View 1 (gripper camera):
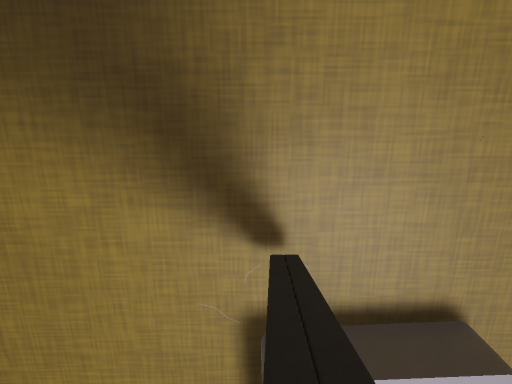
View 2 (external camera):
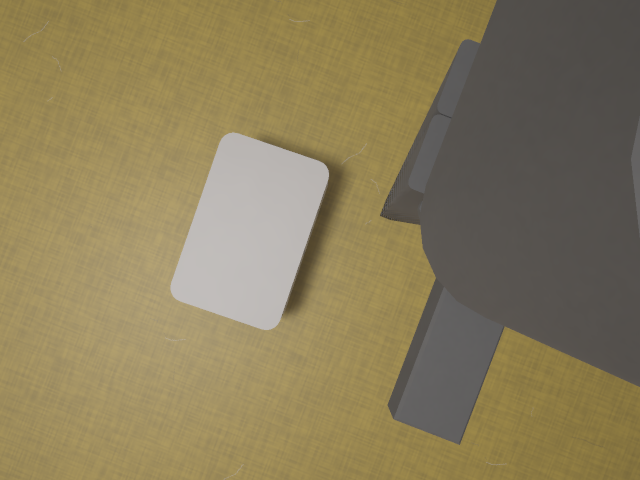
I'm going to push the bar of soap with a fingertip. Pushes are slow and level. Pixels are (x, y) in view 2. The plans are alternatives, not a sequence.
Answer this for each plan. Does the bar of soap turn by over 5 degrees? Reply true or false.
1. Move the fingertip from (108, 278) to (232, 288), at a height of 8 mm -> true
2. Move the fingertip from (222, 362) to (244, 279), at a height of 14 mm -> false
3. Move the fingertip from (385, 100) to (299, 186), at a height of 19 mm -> false
